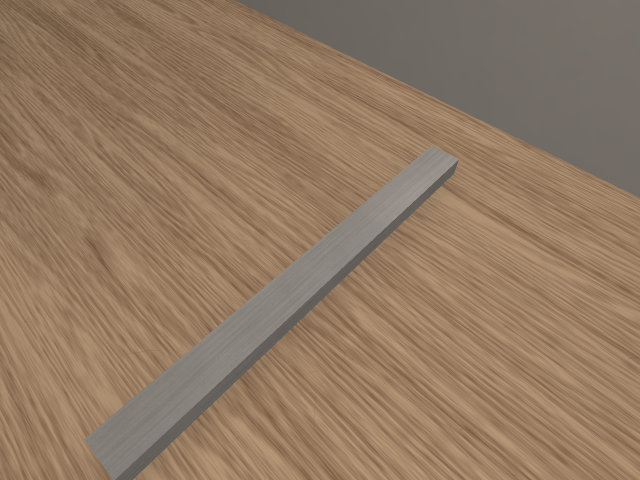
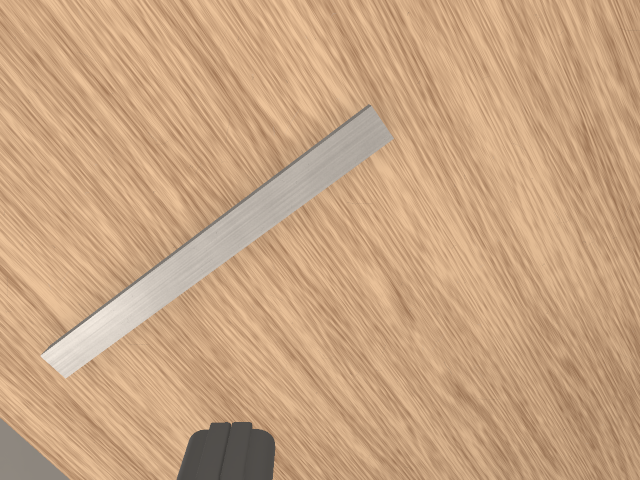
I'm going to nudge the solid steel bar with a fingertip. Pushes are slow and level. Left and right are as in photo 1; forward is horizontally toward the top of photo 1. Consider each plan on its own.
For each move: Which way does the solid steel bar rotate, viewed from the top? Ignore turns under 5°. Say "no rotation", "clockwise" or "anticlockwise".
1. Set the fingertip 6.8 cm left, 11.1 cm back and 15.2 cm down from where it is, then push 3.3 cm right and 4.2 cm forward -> no rotation
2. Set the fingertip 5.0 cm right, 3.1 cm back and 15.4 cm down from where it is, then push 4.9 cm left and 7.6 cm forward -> clockwise
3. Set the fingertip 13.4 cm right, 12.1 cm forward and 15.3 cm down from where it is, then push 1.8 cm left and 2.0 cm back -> no rotation
